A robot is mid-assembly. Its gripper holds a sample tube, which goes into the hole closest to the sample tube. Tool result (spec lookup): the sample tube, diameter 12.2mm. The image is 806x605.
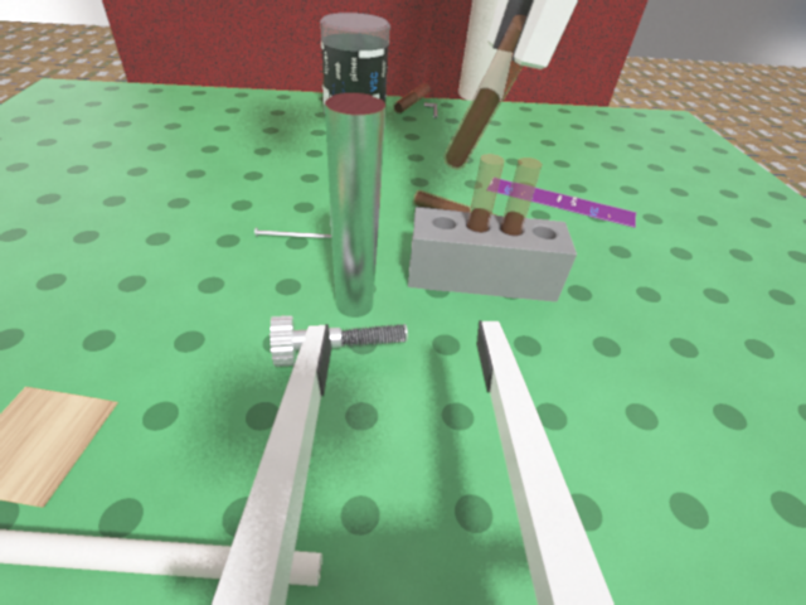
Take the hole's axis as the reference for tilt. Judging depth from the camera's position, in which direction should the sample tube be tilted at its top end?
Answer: Away from the camera's position
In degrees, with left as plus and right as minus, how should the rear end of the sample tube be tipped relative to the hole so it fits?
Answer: +16°
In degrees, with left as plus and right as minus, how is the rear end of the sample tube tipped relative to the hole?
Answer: -16°
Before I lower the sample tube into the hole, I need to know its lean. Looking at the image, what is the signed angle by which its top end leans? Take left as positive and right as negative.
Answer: -16°
